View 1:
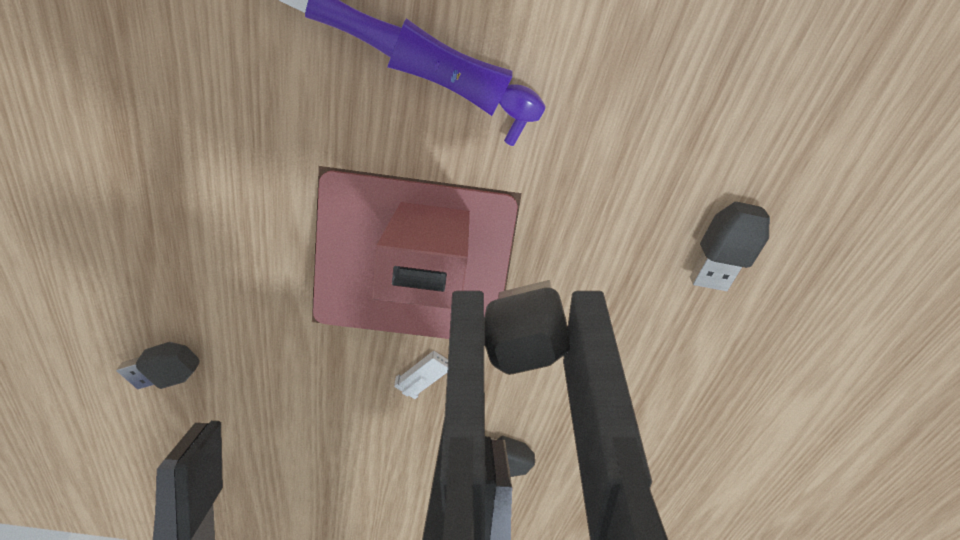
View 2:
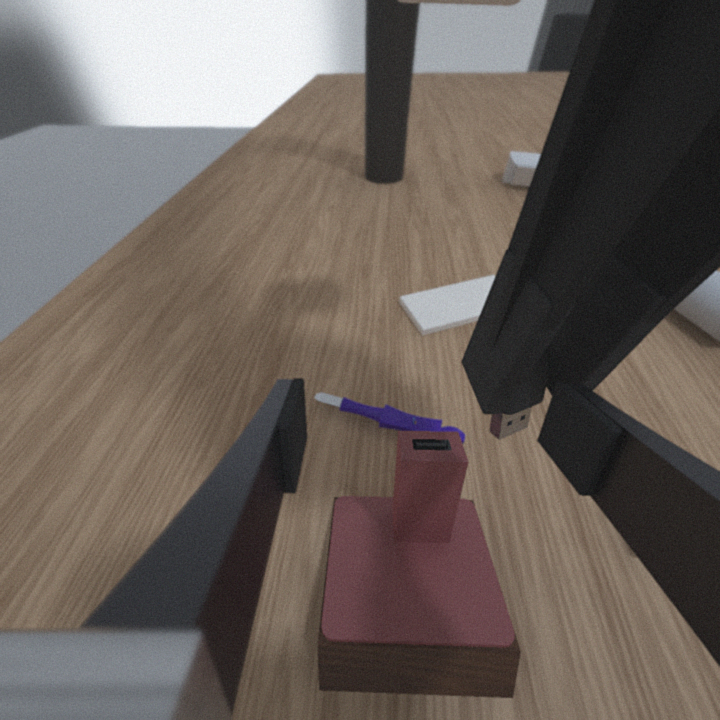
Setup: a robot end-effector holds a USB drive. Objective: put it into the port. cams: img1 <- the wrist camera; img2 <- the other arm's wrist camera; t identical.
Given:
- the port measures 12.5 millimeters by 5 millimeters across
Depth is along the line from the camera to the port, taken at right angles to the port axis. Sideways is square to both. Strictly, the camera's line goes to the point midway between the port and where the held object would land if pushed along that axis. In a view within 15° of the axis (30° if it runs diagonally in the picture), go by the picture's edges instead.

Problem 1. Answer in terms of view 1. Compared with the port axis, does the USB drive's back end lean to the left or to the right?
Left
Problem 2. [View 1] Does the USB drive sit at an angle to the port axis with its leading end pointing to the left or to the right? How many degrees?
5.4° right
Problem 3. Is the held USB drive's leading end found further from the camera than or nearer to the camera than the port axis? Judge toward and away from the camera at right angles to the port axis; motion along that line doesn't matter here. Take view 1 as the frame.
Further
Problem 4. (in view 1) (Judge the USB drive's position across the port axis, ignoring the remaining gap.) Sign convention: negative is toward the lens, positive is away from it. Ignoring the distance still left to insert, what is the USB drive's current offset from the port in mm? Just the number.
1
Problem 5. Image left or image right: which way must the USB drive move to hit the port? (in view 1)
Image left
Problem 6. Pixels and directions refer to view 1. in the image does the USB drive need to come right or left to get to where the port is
left
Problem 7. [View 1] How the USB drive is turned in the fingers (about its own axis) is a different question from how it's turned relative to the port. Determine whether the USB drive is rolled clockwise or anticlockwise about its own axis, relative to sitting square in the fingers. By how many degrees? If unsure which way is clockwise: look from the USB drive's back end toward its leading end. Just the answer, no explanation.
16.6° anticlockwise
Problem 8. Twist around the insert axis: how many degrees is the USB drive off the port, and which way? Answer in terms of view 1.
24.5°, counterclockwise
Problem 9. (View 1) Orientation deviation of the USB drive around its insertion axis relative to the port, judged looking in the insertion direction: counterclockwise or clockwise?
counterclockwise
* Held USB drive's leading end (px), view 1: [526, 294]
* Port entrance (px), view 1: [419, 278]
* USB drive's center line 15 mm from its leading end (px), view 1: [525, 321]
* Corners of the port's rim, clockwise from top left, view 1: [393, 265], [447, 272], [444, 292], [391, 285]
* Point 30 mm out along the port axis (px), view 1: [404, 336]
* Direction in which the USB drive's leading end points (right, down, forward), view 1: [0.08, -0.31, 0.95]
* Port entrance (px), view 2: [431, 444]
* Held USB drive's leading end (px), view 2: [508, 429]
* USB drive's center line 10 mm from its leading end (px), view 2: [512, 405]
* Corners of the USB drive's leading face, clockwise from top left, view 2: [488, 431], [517, 419], [528, 427], [498, 440]
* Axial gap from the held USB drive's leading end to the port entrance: 6 mm
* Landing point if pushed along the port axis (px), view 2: [504, 442]
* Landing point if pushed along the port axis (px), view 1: [524, 285]
